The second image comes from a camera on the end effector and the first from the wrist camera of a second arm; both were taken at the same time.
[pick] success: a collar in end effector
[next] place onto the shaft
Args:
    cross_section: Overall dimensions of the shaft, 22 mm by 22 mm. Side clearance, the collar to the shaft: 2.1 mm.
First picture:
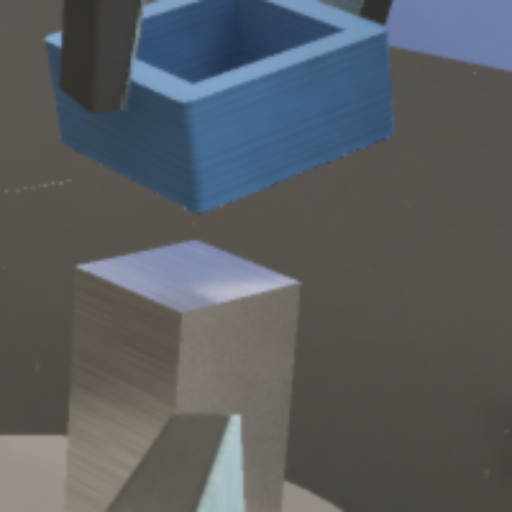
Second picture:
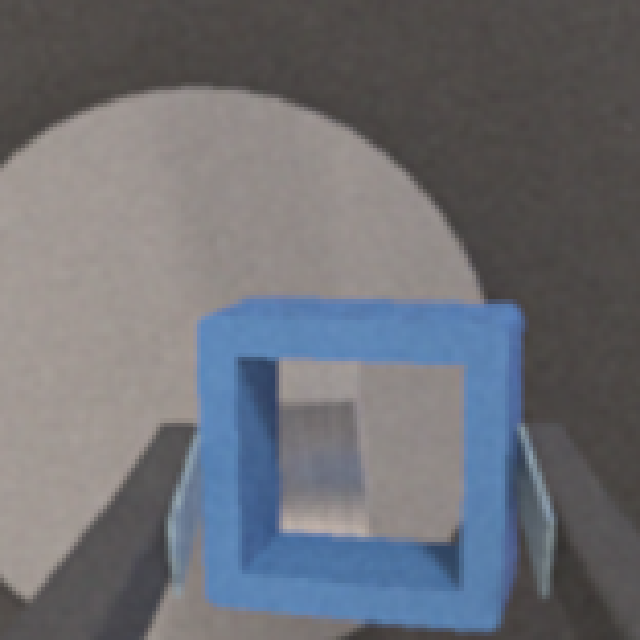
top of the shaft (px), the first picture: (189,274)
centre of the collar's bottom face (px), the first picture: (227,138)
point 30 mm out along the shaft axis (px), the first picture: (202,65)
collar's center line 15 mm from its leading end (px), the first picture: (216,42)
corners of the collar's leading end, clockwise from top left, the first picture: (57,142), (253,72), (399,134), (198,216)
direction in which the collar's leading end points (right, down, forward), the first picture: [0.04, 0.89, 0.45]
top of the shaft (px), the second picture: (285,486)
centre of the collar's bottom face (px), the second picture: (378,439)
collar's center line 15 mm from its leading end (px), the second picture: (350,471)
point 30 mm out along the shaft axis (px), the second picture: (270,553)
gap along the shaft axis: 15.7 mm
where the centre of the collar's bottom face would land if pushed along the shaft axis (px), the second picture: (377,414)
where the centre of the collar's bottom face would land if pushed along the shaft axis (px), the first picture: (220,240)

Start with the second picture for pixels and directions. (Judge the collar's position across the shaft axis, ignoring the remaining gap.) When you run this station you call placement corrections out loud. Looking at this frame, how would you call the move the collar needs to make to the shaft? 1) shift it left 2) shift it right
1

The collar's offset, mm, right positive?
12.9 mm

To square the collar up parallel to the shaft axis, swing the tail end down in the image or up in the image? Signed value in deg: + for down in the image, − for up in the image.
-2

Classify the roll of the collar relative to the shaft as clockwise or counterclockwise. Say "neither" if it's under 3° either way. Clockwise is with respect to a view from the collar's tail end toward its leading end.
clockwise

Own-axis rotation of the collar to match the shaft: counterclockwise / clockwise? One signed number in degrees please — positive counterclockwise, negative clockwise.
7

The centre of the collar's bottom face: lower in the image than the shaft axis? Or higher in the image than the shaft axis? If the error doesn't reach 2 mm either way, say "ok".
higher

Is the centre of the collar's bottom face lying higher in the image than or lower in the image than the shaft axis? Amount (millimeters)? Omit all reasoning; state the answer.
higher, 10.4 mm

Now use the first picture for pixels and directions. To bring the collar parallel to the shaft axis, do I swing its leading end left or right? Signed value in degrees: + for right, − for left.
-10

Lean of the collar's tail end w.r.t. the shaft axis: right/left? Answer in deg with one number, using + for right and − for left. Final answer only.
-10

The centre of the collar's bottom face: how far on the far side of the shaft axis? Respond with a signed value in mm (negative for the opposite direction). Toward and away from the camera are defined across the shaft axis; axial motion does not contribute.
16.0
